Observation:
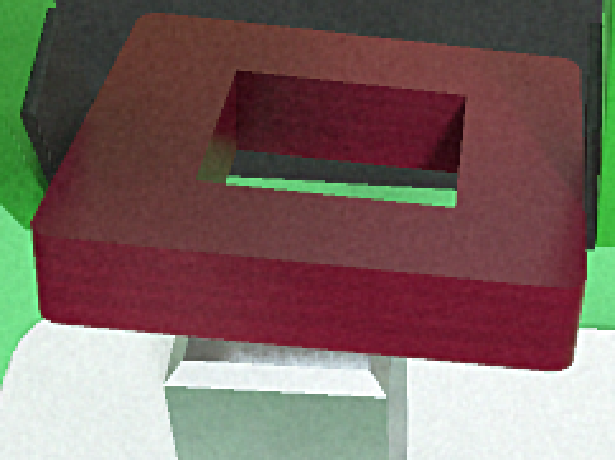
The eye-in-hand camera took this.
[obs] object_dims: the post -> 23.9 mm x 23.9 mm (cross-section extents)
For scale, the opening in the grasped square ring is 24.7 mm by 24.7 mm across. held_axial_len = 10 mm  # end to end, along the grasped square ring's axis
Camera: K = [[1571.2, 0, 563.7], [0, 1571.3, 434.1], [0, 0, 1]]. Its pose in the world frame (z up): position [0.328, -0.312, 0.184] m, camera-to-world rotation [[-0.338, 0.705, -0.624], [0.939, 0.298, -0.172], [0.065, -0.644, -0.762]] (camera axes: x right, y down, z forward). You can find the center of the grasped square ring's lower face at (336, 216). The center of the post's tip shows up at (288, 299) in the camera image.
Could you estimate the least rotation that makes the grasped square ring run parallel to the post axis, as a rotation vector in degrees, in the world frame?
[-1, 13, 0]
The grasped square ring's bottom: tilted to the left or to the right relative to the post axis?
Left
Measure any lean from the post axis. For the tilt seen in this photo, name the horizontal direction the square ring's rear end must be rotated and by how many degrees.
Left, 5.2°
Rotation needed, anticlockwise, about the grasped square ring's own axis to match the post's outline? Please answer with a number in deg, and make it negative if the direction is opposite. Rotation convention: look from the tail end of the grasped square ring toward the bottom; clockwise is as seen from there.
0.0
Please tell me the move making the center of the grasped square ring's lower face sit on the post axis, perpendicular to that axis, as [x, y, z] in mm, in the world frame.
[1.8, -5.7, 0.0]
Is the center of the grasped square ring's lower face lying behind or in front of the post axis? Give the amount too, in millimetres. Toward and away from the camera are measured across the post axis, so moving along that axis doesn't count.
In front, 1.2 mm
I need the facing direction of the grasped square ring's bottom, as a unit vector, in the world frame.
[0.22, 0.02, -0.97]
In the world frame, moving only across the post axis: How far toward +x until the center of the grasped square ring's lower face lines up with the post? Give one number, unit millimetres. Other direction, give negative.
1.8
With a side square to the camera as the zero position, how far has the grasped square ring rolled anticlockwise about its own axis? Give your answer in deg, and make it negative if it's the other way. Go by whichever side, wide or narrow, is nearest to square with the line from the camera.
-5.1
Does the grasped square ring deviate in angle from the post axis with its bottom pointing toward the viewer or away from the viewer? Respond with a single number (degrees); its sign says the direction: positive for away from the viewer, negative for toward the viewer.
-11.8
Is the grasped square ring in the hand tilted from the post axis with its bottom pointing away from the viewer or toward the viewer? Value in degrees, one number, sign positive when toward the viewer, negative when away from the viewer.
11.8
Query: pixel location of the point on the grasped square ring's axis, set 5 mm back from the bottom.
(338, 174)
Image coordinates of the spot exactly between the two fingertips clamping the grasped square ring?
(338, 191)
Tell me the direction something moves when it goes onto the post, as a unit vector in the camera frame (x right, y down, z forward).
[-0.07, 0.64, 0.76]
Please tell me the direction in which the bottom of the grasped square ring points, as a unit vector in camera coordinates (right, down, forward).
[-0.12, 0.79, 0.60]
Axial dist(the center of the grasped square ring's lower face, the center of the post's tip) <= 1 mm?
No
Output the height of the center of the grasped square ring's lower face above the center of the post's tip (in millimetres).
12.9 mm
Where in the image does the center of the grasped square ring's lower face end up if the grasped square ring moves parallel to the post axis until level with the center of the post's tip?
(341, 303)
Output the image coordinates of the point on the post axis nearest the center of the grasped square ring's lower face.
(279, 212)
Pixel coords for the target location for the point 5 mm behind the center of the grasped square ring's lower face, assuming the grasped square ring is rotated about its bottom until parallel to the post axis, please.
(334, 180)
